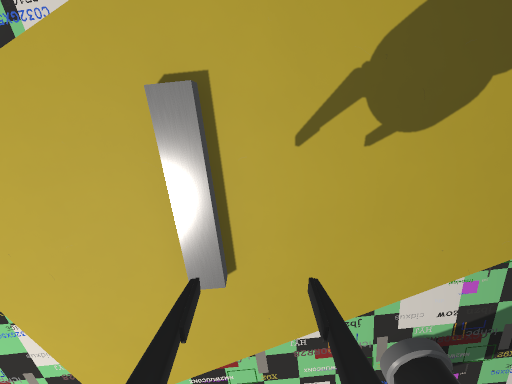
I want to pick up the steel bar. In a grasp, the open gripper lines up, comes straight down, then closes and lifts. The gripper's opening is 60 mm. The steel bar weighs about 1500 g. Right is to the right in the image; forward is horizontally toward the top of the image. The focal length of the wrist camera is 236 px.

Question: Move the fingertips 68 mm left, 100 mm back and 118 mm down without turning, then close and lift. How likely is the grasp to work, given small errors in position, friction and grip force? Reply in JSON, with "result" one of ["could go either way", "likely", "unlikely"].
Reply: {"result": "unlikely"}

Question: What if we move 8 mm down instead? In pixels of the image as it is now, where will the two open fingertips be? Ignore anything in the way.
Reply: [203, 274] and [305, 274]

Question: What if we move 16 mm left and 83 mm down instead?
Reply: [201, 219] and [269, 219]

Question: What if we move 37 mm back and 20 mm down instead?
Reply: [210, 308] and [297, 308]

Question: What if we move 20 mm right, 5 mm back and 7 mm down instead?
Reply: [237, 283] and [339, 282]
